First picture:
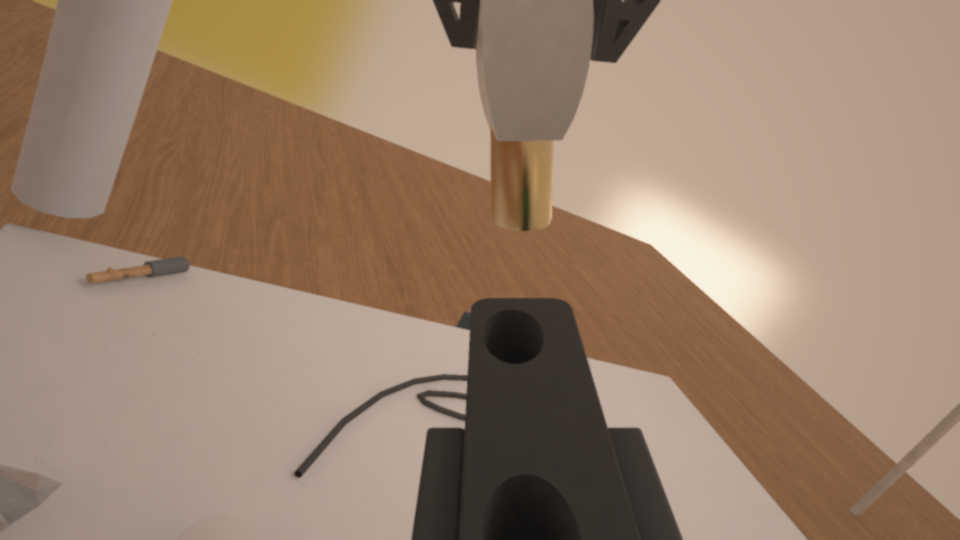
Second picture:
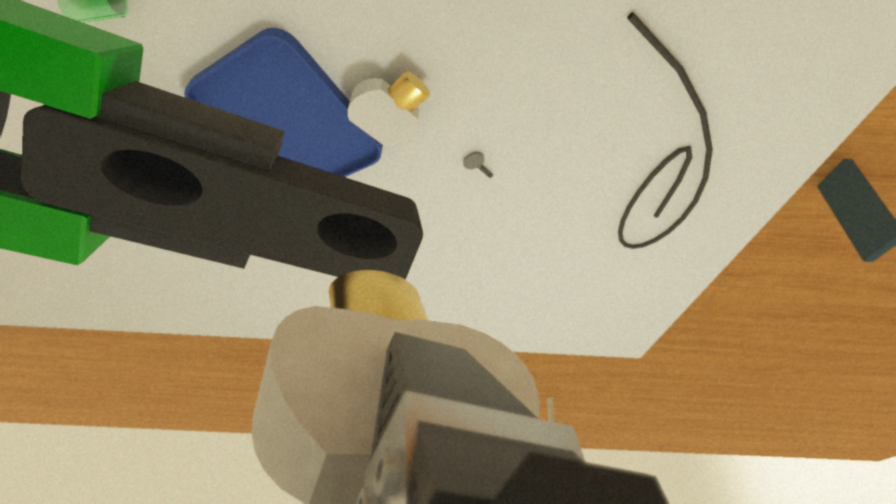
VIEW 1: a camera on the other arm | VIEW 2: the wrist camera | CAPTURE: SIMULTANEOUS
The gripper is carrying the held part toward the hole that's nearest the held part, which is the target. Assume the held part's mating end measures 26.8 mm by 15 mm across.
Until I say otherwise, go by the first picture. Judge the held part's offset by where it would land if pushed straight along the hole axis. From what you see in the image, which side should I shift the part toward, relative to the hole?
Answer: The left

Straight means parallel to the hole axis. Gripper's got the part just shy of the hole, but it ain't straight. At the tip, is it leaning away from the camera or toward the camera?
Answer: Toward

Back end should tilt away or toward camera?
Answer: toward

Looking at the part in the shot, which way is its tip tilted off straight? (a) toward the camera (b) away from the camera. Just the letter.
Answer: a

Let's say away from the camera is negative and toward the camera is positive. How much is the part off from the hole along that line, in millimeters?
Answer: -6.0 mm

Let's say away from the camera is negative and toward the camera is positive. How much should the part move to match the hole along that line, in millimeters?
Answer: +6.0 mm
